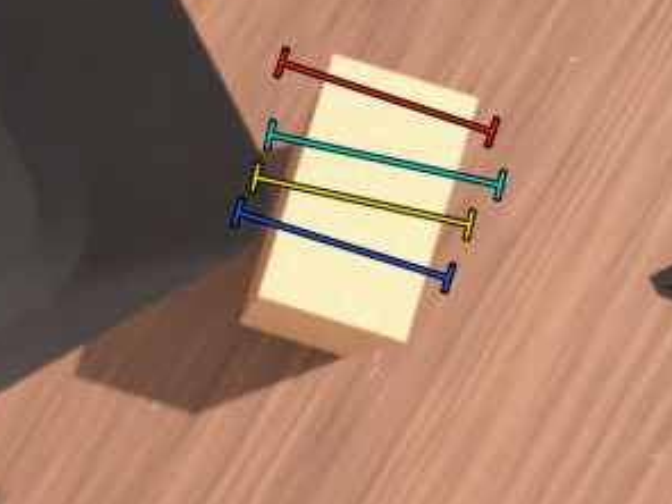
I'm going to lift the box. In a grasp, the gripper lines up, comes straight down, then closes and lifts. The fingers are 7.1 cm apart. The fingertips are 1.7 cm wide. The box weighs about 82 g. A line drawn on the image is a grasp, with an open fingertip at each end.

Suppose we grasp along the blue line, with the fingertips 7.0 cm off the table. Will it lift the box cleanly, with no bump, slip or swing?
Yes
